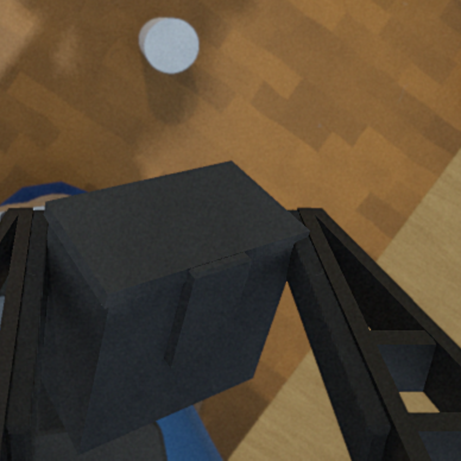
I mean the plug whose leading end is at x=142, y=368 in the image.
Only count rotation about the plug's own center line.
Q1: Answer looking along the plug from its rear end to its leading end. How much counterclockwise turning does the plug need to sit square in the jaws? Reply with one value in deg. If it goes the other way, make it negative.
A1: -28
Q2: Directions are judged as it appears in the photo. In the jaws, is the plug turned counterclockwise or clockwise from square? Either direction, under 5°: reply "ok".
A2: counterclockwise
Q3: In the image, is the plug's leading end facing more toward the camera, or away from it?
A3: away
